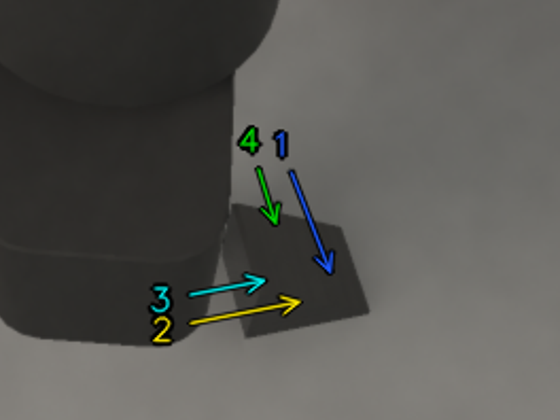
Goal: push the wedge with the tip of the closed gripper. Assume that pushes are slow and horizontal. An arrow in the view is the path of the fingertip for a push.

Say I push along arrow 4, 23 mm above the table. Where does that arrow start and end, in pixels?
From [258, 168] to [275, 222]

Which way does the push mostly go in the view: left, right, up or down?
down

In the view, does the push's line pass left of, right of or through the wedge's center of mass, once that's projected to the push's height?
Through it

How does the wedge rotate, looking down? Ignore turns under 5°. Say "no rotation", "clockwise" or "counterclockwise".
no rotation
